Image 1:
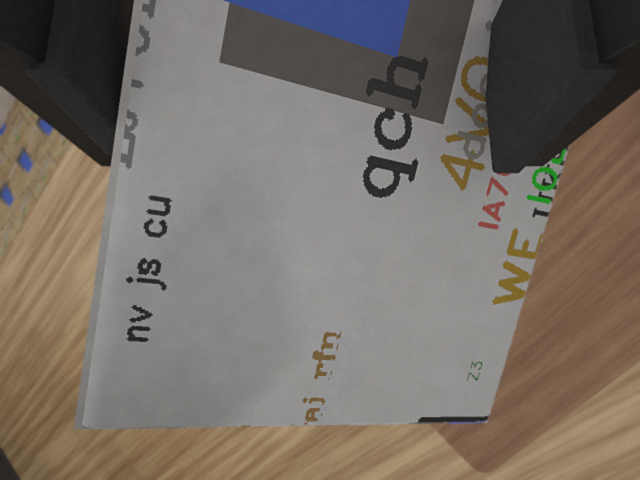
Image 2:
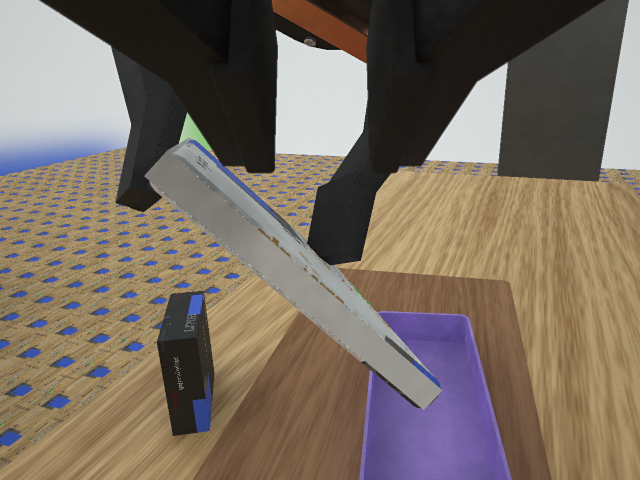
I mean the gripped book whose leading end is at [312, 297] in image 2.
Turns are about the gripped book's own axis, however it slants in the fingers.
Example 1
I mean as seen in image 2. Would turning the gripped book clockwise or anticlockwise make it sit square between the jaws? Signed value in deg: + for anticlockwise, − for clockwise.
21.4
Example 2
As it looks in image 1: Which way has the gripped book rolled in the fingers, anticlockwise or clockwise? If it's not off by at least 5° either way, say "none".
Anticlockwise
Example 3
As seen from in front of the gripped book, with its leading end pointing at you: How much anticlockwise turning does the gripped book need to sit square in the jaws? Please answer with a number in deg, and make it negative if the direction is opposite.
21.4
